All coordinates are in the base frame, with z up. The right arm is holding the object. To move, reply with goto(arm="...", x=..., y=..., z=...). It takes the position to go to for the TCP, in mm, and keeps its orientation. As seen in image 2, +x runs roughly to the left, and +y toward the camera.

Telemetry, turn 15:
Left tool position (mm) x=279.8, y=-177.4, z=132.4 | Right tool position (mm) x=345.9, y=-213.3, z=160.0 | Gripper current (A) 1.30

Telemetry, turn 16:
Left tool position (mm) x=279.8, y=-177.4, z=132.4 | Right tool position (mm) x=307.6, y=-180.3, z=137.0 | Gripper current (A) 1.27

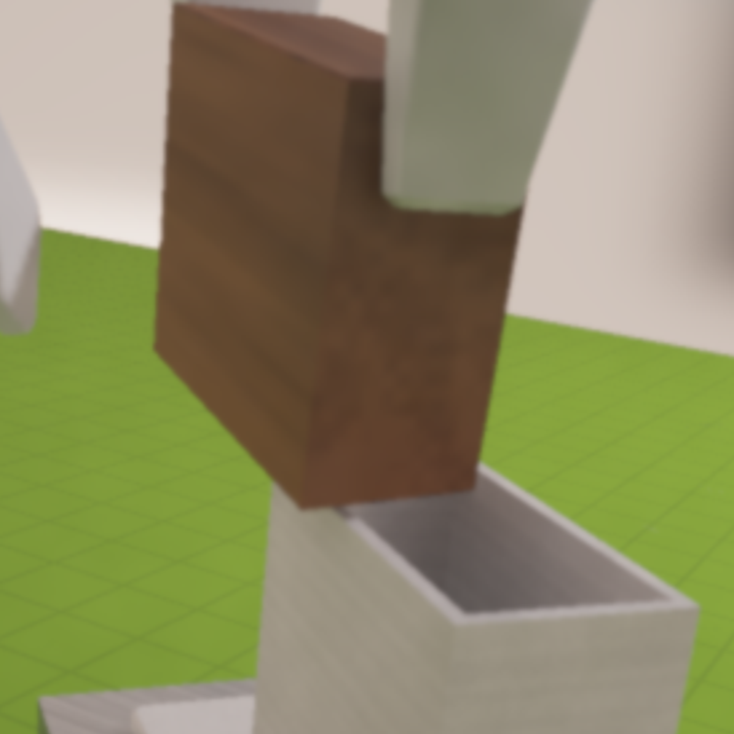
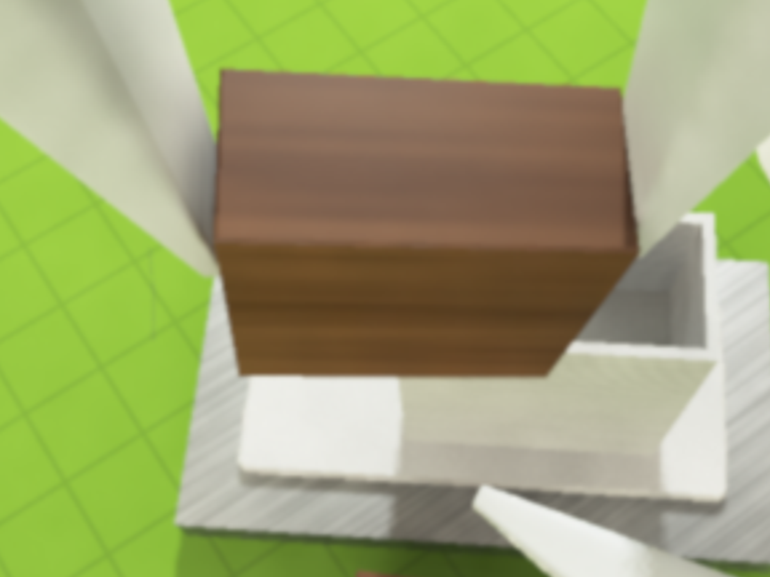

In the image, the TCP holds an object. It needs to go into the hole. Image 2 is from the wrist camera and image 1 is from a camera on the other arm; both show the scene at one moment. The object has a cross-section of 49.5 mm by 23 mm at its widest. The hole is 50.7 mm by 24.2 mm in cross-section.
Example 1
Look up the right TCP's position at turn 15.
x=345.9, y=-213.3, z=160.0
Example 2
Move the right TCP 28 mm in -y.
goto(arm="right", x=307.6, y=-208.3, z=137.0)
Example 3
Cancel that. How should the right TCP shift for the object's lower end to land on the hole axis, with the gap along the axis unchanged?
goto(arm="right", x=280.5, y=-191.2, z=137.0)
